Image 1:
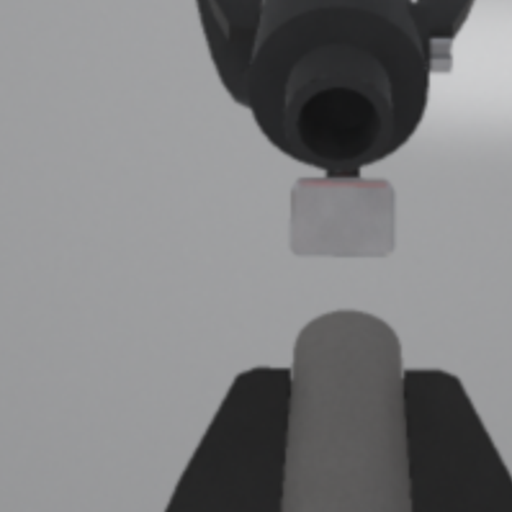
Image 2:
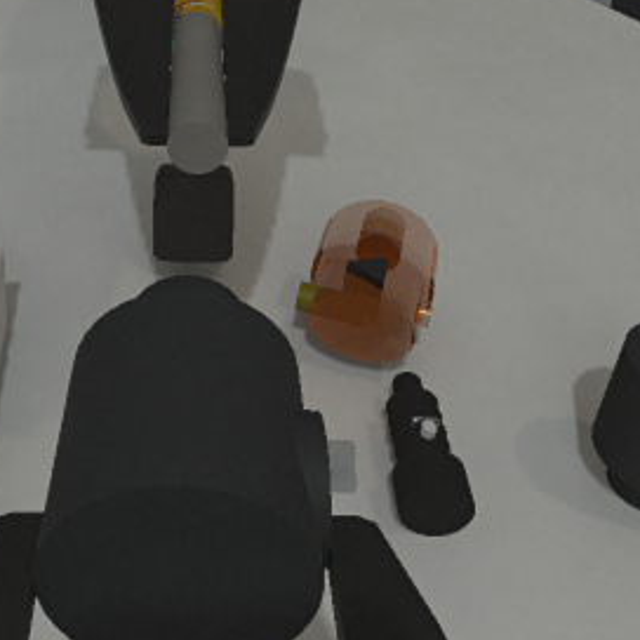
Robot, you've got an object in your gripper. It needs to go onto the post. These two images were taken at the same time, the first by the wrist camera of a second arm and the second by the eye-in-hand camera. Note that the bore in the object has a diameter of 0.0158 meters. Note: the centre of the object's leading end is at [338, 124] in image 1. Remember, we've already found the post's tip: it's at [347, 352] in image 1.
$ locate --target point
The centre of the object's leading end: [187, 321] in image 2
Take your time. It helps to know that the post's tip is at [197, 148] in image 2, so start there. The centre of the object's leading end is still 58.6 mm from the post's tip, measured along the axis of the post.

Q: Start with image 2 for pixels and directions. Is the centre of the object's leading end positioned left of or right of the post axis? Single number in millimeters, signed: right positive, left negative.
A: -2.0
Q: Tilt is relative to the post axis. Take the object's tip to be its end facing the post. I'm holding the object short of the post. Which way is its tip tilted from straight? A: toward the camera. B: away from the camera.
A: B
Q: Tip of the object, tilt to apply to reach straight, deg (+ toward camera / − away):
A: 3°
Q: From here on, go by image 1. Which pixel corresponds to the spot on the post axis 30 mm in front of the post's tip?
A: [348, 216]
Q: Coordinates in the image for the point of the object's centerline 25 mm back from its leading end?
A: [338, 68]
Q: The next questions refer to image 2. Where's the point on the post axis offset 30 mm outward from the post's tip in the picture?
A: [198, 224]
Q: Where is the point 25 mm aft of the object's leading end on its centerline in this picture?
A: [183, 429]
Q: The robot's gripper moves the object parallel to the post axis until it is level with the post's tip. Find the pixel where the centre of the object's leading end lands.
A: [189, 148]
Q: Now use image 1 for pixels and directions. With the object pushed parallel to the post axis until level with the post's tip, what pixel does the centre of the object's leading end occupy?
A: [332, 353]
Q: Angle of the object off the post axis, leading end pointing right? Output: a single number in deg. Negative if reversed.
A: 1
